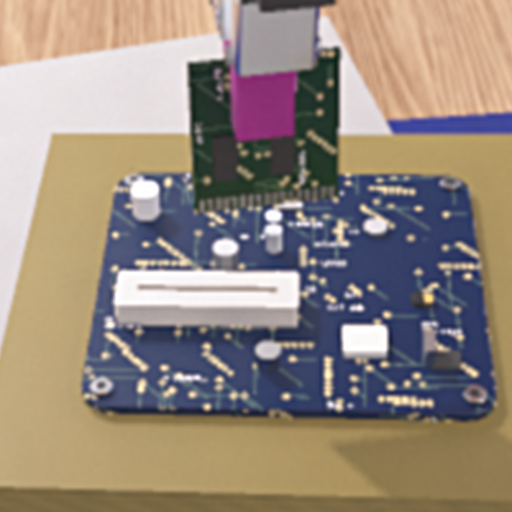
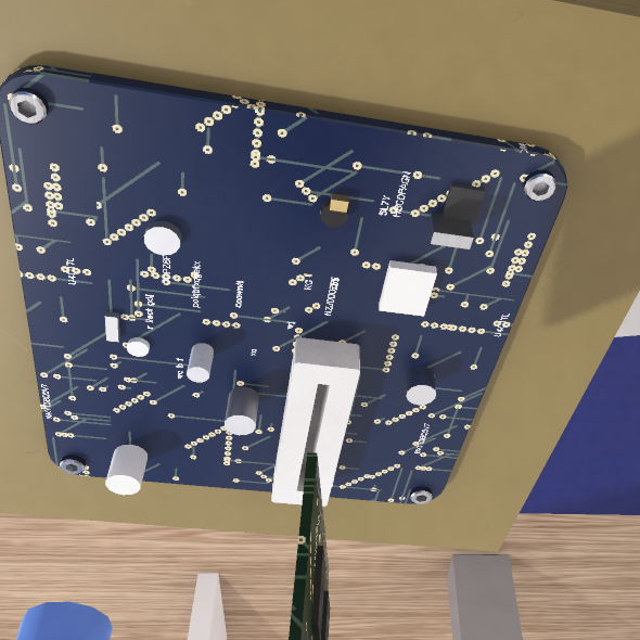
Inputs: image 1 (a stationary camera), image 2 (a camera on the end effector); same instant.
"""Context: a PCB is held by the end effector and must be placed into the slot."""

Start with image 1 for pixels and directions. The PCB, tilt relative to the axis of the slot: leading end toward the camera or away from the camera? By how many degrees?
2° toward
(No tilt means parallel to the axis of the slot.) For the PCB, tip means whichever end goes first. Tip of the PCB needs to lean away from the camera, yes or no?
Yes
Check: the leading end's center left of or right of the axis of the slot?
Right
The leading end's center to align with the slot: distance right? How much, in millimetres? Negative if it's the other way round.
-15.8
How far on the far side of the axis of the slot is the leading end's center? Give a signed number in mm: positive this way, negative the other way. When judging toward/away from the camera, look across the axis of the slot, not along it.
-1.4
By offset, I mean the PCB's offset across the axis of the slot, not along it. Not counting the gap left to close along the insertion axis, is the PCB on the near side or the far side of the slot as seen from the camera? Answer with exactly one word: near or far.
near
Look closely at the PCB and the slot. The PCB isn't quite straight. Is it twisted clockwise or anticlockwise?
anticlockwise
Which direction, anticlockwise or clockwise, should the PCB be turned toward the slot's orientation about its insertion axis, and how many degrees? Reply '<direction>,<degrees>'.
clockwise,11
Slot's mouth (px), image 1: [206, 288]
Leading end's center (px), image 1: [266, 204]
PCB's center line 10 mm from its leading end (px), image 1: [265, 171]
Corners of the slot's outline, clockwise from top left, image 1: [137, 284], [277, 286], [277, 292], [136, 290]
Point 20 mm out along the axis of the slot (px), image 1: [203, 229]
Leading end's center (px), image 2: [319, 516]
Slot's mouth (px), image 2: [312, 441]
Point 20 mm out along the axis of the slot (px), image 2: [307, 523]
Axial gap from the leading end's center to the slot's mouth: 28.5 mm
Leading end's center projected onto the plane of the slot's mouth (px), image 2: [324, 392]
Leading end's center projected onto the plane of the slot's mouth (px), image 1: [267, 290]
